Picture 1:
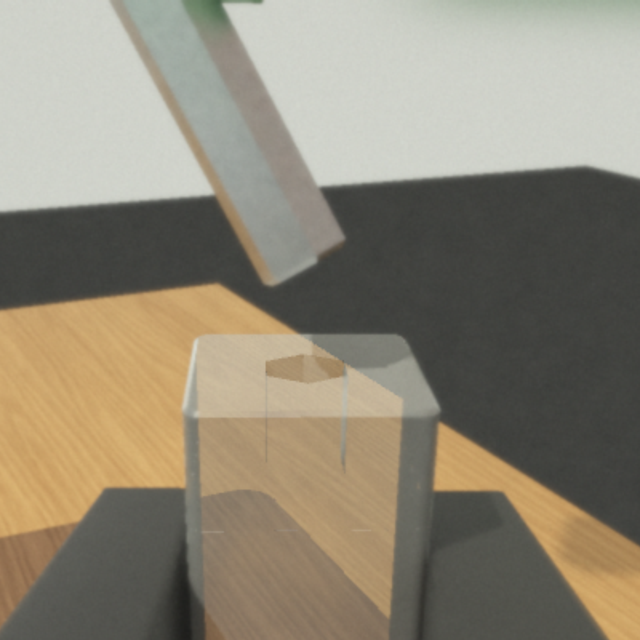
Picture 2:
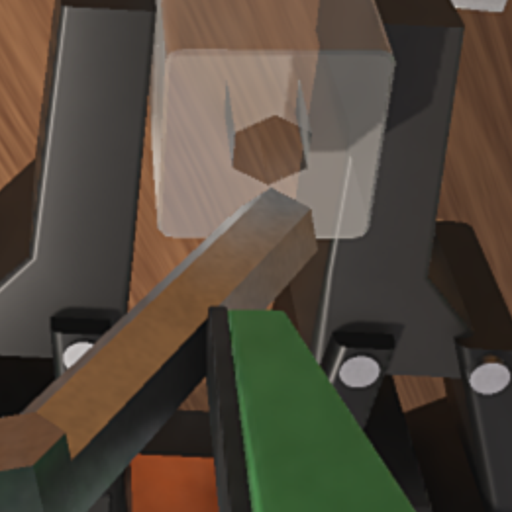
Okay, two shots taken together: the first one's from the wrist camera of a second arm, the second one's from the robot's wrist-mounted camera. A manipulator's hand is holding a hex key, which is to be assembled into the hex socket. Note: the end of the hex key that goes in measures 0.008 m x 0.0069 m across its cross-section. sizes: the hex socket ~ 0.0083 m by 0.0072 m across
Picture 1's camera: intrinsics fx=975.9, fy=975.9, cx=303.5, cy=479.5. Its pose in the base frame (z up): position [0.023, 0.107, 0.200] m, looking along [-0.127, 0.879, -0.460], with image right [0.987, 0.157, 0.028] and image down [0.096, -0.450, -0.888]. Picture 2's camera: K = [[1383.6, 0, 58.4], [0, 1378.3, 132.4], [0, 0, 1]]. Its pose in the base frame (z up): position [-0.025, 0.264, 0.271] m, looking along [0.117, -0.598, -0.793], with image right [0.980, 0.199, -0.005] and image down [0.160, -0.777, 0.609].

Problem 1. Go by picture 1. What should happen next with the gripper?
Tilt the hex key's back end 30° to the right and 11° toward the viewer, pivoting on its tip. Twist it 16° clockwise, as seen from its back end. Move the hex key 1.6 mm away from the viewer. Then push it straight in.
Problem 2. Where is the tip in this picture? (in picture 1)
(306, 266)
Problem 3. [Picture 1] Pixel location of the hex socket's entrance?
(305, 368)
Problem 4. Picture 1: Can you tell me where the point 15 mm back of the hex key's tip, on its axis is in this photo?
(217, 100)
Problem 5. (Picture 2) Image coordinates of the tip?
(279, 226)
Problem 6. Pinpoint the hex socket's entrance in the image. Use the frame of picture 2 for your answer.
(271, 150)
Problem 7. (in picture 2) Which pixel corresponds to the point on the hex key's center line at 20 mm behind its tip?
(185, 324)
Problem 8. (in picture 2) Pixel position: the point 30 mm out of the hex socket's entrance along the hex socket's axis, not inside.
(314, 377)
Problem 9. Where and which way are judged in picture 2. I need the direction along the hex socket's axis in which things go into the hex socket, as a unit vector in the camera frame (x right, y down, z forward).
[0.02, -0.57, 0.82]
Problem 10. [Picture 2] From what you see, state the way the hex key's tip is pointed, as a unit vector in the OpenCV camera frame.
[0.50, -0.33, 0.80]
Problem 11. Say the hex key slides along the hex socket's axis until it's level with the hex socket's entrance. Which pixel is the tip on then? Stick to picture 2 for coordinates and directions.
(268, 164)
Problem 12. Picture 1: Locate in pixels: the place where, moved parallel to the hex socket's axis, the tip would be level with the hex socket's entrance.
(305, 374)
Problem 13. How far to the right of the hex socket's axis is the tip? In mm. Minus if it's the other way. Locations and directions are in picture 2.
-0.5
